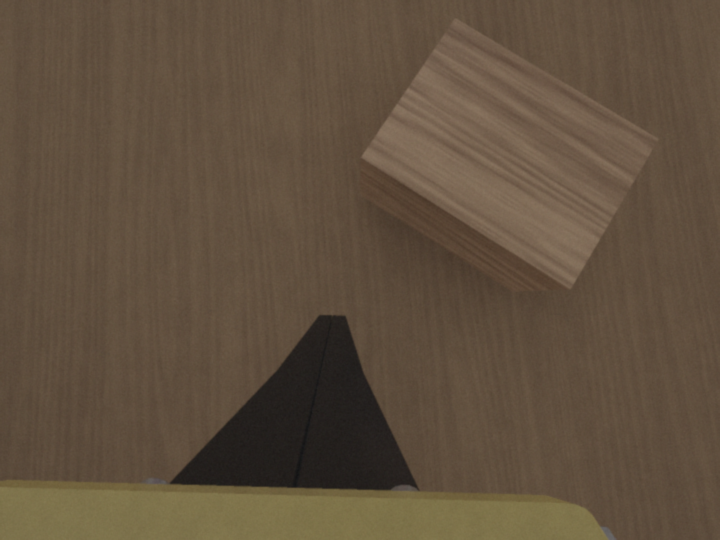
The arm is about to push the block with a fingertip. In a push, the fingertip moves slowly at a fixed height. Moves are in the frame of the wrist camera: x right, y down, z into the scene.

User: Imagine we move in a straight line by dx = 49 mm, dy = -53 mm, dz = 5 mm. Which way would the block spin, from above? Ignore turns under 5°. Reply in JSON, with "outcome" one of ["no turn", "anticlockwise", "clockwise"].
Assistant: {"outcome": "no turn"}
